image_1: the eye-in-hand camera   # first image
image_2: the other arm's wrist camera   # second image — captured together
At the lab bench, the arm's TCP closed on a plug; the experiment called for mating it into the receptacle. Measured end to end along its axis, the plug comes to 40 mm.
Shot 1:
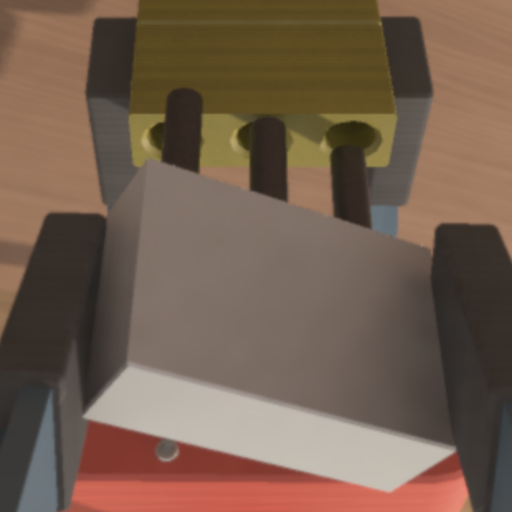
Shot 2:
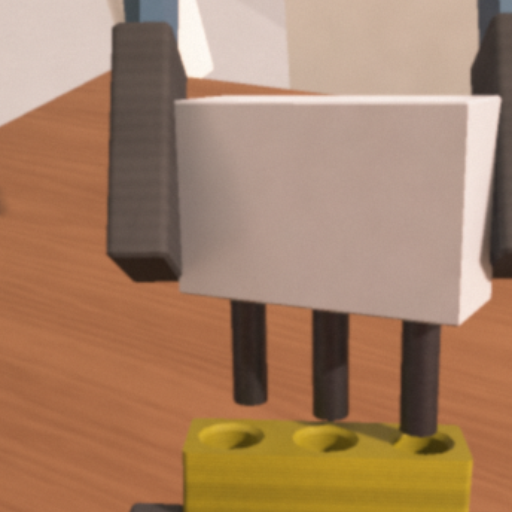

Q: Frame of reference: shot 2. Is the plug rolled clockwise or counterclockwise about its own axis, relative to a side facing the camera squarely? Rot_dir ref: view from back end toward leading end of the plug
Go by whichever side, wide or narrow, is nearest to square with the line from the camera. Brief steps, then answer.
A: Across its leading end, its midline runs from (237, 397) to (435, 432)
Square to the camera, that would run from (223, 413) to (439, 415)
So it's rolled about 24° clockwise
Final answer: clockwise

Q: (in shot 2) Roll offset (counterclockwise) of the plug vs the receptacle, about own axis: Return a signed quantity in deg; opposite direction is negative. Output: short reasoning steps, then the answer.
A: Across its leading end, its midline runs from (237, 397) to (435, 432)
Matched to the receptacle, that would run from (223, 414) to (439, 414)
So it's rolled about 26° clockwise
Final answer: -26

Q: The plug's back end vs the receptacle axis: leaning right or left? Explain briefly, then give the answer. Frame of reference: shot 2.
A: Leading end at (330, 414)
30 mm back along its center line: (330, 184)
If it were straight, that would be at (338, 184)
The difference has a component of 7.6 px left
At about 8.23 px/mm, that's 7.6 / 8.23 = 0.9 mm
Its back end leans asin(0.9 / 30) = 2° that way, so its leading end points right
Final answer: left

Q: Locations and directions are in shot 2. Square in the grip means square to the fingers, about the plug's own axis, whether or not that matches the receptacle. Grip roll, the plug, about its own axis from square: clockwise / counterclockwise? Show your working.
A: Across its leading end, its midline runs from (237, 397) to (435, 432)
Square in the fingers, that would run from (223, 414) to (439, 414)
So it's rolled about 26° clockwise
Final answer: clockwise

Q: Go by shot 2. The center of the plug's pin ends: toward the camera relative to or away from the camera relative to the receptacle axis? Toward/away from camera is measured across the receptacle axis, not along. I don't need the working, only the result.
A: away

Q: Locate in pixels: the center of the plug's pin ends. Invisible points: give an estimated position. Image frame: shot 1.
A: (268, 128)

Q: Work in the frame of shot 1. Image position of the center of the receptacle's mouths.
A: (261, 141)

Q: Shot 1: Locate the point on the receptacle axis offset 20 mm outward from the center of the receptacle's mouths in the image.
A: (266, 271)

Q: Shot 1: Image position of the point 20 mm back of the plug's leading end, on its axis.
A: (269, 261)

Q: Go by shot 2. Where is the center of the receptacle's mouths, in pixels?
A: (325, 438)

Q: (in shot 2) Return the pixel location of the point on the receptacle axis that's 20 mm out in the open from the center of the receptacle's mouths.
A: (330, 285)

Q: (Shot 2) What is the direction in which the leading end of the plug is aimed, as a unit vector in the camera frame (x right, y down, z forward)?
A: [0.02, 0.96, 0.28]

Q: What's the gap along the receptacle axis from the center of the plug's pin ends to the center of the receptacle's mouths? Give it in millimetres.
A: 1.5 mm

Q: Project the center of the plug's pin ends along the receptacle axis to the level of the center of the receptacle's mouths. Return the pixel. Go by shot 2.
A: (330, 424)

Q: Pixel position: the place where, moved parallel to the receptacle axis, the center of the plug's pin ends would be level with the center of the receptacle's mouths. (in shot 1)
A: (267, 119)

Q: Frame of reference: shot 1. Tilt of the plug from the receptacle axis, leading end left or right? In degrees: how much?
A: 2° right
